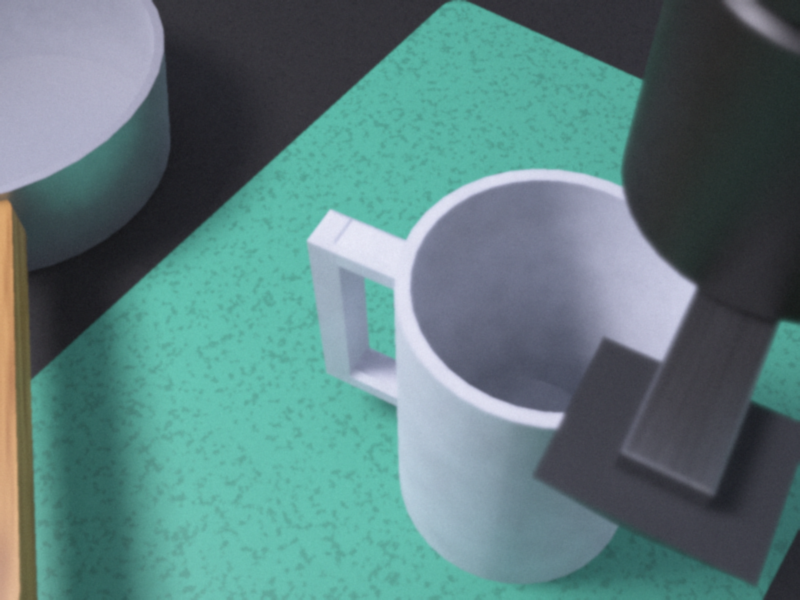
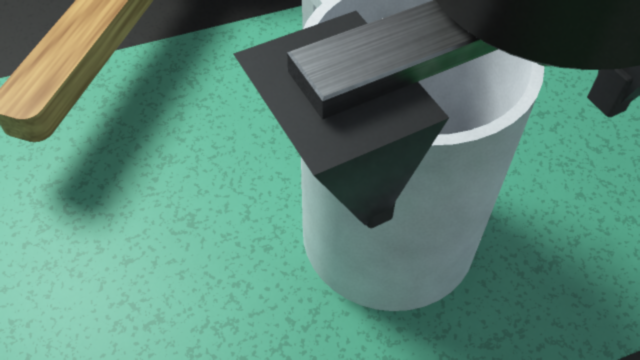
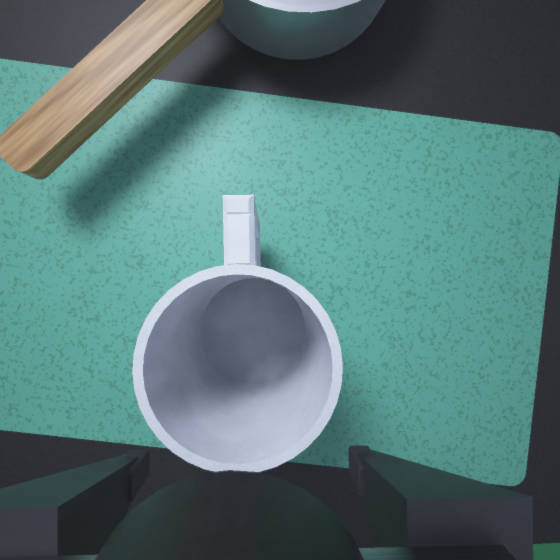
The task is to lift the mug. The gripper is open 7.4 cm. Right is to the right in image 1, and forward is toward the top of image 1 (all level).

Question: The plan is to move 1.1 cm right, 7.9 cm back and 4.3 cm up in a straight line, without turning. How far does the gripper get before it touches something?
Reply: All the way
